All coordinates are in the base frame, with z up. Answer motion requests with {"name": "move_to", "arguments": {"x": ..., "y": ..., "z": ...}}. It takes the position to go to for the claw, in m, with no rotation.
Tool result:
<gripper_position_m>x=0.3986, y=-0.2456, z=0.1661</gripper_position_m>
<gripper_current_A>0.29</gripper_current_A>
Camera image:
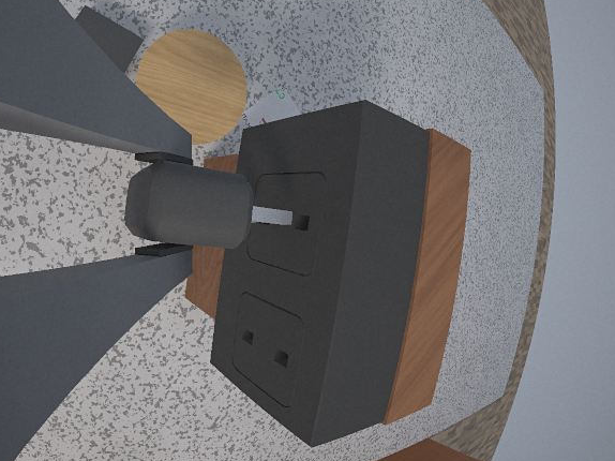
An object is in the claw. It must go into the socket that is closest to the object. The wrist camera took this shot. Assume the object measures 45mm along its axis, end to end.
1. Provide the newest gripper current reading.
0.29 A
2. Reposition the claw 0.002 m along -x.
{"name": "move_to", "arguments": {"x": 0.3966, "y": -0.2456, "z": 0.1661}}
